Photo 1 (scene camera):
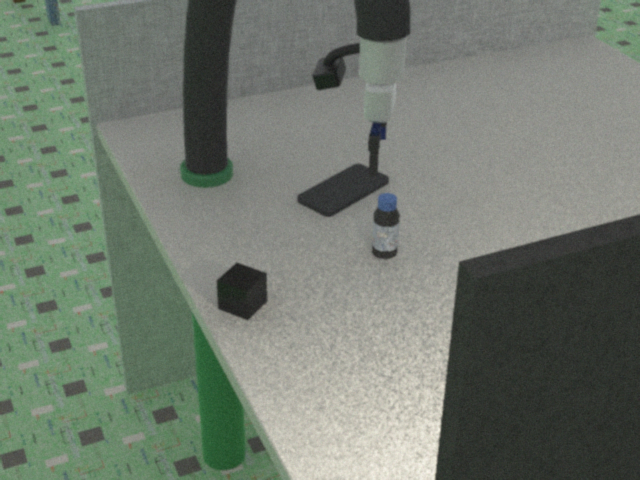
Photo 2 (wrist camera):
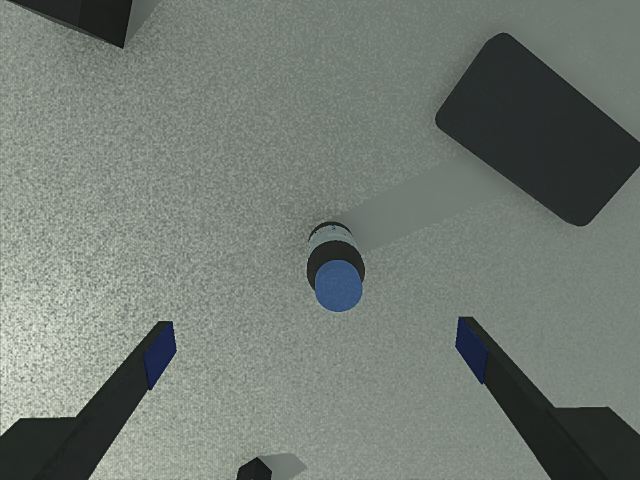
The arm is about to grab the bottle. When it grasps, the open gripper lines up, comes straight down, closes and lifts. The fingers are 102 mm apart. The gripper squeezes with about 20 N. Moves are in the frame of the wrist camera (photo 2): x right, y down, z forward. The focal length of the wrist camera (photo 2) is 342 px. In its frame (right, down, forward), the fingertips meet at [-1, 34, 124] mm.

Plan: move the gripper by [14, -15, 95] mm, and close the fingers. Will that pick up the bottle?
Yes.

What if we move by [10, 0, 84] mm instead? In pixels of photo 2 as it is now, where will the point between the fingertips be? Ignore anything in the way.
[334, 295]

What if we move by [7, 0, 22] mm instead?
[334, 319]

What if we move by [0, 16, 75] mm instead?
[317, 325]

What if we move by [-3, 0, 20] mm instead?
[310, 321]

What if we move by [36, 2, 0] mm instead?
[415, 340]

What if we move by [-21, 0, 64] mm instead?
[279, 302]

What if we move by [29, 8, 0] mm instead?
[396, 357]

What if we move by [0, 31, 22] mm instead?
[317, 392]
